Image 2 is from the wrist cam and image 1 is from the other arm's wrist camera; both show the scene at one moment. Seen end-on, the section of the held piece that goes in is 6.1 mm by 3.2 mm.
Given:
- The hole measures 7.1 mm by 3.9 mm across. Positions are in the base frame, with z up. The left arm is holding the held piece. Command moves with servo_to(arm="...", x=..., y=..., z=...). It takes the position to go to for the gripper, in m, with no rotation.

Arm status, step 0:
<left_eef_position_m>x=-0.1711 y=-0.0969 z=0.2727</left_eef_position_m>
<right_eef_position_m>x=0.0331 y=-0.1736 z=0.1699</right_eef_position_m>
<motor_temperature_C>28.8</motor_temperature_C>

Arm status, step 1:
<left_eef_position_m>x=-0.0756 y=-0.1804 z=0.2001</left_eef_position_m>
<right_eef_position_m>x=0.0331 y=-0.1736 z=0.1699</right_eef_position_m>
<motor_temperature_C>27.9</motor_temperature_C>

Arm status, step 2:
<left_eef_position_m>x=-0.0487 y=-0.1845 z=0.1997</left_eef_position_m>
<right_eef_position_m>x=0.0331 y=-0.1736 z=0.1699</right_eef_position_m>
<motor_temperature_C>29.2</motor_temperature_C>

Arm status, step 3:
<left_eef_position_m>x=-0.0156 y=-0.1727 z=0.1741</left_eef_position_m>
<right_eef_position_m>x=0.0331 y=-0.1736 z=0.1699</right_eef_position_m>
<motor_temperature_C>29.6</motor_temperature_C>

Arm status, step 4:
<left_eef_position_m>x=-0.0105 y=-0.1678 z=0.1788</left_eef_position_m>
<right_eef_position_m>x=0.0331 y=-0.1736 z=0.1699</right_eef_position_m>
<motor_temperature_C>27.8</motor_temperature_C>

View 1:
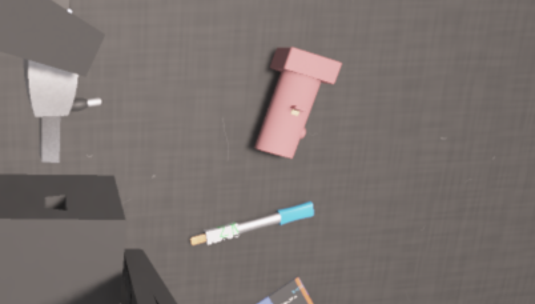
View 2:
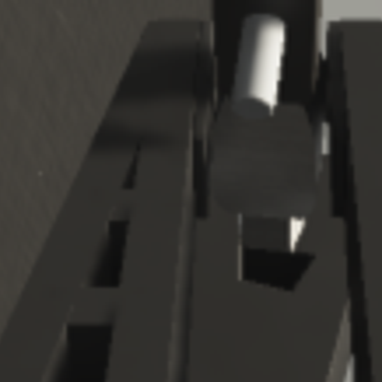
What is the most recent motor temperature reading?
27.8 C
